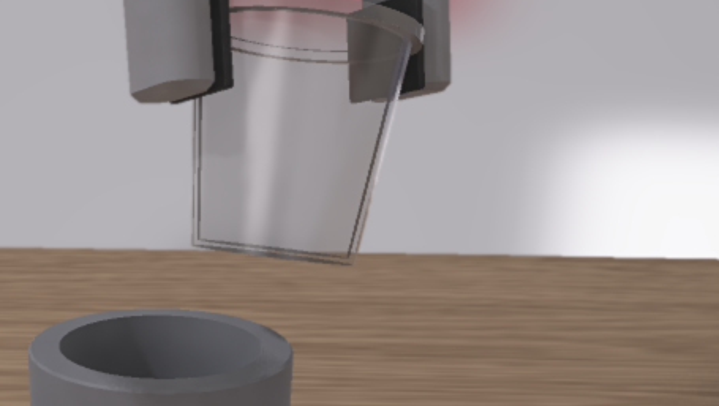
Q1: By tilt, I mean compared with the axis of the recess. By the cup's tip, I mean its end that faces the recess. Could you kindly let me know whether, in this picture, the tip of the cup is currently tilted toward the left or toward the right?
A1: The tip is tilted toward the left.

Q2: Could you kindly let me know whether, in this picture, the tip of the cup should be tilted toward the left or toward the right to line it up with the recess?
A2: The tip should be tilted toward the right.

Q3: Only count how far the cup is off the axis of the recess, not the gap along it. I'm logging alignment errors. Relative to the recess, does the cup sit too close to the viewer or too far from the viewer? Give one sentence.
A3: It sits too far from the viewer.

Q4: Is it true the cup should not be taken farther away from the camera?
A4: Yes

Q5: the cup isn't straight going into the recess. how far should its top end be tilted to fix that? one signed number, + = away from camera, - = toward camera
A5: -10°

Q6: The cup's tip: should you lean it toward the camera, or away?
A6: away

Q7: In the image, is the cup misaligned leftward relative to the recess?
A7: No

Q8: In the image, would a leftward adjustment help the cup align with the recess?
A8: Yes
